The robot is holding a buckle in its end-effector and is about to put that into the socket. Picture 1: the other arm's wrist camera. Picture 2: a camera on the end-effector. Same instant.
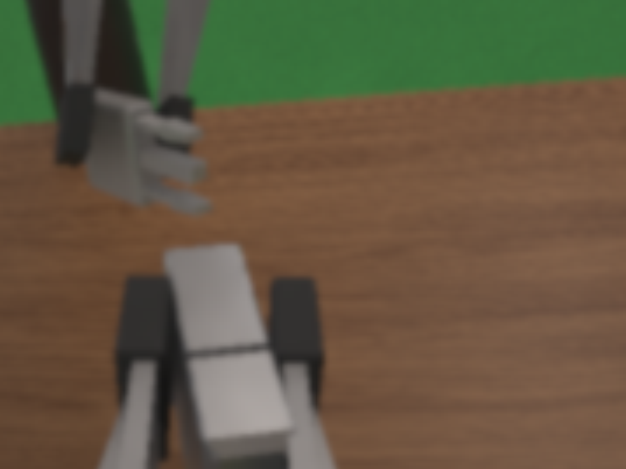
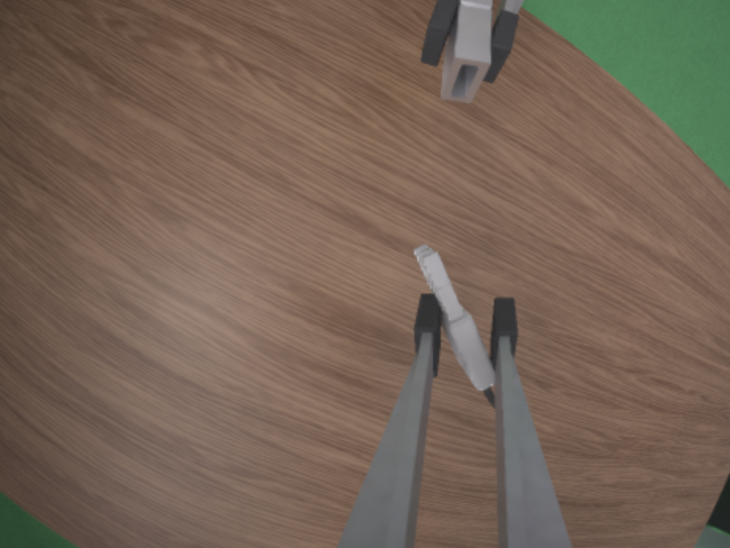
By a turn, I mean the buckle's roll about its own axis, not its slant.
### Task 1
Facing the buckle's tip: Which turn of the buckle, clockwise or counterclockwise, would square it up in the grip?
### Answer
Clockwise

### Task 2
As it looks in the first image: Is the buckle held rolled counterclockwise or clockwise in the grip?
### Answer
Counterclockwise
